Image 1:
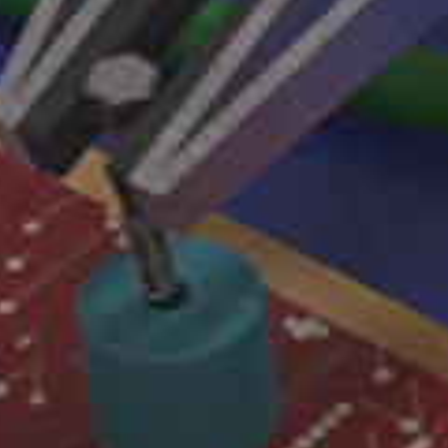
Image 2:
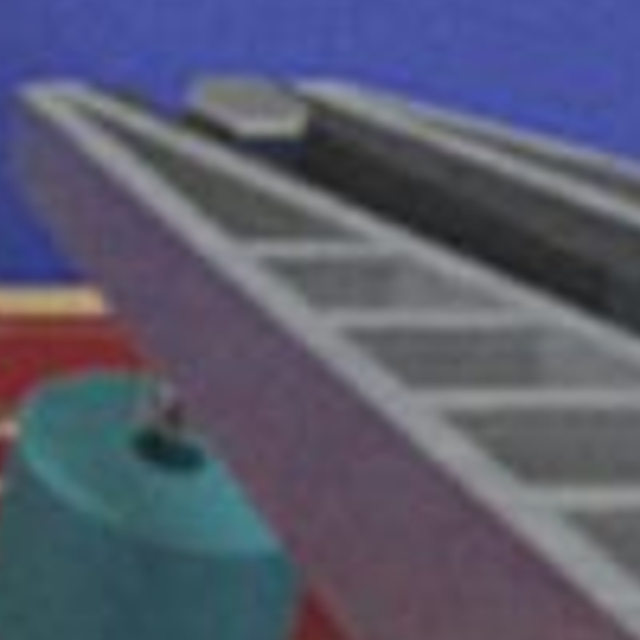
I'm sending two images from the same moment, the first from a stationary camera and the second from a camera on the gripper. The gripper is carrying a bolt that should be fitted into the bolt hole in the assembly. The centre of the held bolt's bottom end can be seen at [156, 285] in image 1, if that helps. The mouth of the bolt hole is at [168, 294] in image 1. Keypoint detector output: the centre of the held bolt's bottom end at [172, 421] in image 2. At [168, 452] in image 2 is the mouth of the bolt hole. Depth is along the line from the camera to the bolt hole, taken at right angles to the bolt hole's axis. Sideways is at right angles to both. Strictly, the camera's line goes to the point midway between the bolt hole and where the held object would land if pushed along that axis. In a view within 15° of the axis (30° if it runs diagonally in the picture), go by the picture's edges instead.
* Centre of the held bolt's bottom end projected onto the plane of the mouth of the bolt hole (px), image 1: [158, 299]
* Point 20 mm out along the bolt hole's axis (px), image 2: [251, 98]
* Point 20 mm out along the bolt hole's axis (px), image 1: [134, 63]
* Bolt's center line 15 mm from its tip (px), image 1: [127, 113]
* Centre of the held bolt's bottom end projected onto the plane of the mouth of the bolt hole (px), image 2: [167, 442]
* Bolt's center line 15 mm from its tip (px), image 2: [235, 156]
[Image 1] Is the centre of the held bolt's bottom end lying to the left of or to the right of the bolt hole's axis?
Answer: Left
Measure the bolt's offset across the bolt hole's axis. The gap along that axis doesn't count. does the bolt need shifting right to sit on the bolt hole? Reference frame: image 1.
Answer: yes
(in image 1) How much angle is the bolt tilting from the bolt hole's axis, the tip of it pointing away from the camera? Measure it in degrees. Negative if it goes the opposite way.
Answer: 0
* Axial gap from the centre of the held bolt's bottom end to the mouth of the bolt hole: 1.3 mm
